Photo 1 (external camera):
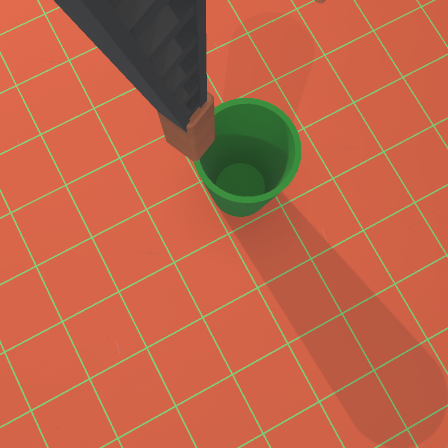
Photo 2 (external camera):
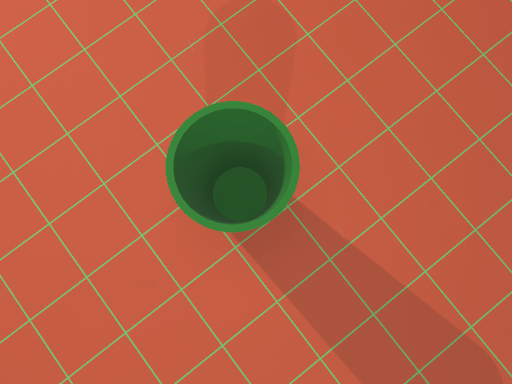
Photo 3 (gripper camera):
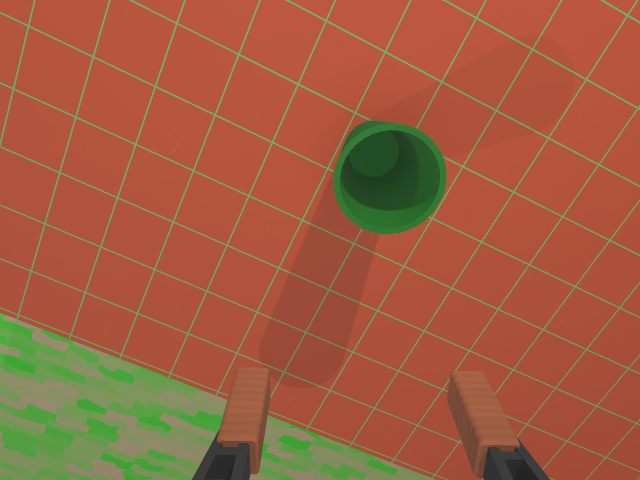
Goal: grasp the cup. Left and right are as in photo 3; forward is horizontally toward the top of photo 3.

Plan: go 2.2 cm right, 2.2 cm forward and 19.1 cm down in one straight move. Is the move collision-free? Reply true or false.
false
